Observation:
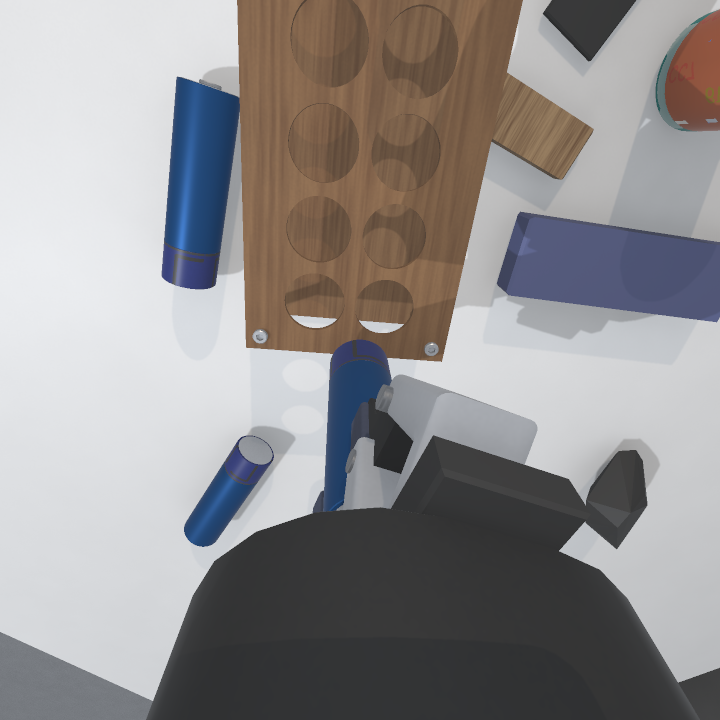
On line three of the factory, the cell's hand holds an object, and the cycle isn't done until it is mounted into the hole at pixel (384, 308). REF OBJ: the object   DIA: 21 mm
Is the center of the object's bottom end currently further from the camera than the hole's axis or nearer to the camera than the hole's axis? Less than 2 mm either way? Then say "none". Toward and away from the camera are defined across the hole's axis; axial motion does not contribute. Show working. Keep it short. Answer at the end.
Tip at x=359, y=365, hole at x=384, y=308
Gap along the axis ≈ 11.9 mm
Pushed straight in, it lands at x=357, y=350
Its miss has a component of 36.6 px further from the camera
Scale that way ≈ 2.42 px/mm
Offset = 36.6 / 2.42 = 15.1 mm
=> further
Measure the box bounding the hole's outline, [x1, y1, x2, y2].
[355, 279, 413, 335]
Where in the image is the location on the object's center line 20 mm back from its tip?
x=361, y=396
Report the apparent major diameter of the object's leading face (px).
58 px
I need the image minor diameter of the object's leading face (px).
50 px
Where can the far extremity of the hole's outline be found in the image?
x=388, y=334
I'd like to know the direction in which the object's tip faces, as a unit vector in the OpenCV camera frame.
[-0.04, -0.49, 0.87]
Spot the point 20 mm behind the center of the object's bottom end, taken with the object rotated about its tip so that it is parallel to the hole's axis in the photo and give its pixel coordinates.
x=361, y=395
